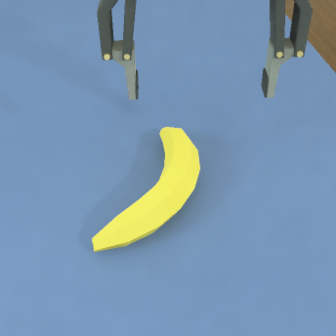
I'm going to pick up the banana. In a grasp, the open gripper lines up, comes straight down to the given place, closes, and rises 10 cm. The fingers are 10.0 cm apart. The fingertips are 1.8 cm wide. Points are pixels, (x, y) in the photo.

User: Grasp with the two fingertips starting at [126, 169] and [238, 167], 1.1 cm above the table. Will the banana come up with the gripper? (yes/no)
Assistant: yes
